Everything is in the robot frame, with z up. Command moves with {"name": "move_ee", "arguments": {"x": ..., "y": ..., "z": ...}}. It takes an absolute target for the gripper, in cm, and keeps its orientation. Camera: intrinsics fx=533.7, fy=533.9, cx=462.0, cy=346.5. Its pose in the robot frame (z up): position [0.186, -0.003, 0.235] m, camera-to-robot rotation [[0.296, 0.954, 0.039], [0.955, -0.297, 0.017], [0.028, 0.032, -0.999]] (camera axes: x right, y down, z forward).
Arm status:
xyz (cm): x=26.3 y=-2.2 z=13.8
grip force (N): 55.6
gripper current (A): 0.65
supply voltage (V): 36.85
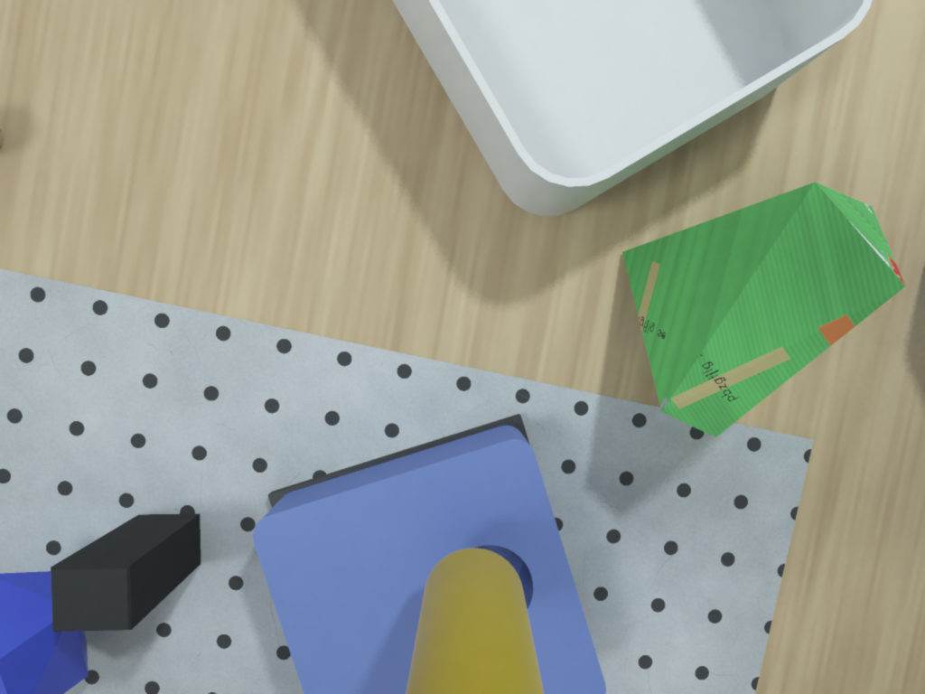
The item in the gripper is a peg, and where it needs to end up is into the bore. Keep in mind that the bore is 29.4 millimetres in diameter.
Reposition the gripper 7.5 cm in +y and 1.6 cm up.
{"name": "move_ee", "arguments": {"x": 26.3, "y": 5.3, "z": 15.4}}
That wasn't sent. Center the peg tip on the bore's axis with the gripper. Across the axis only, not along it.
{"name": "move_ee", "arguments": {"x": 27.2, "y": -1.8, "z": 13.8}}
